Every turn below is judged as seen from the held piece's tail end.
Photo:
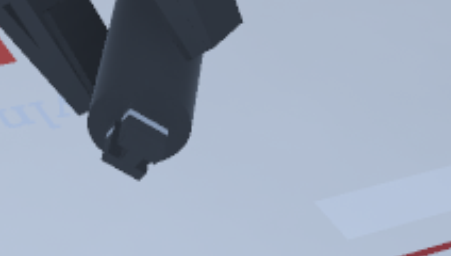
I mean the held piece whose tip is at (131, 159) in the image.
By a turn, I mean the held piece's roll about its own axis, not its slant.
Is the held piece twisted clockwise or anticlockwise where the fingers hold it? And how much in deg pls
18° clockwise
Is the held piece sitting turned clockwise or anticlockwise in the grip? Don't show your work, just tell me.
Clockwise
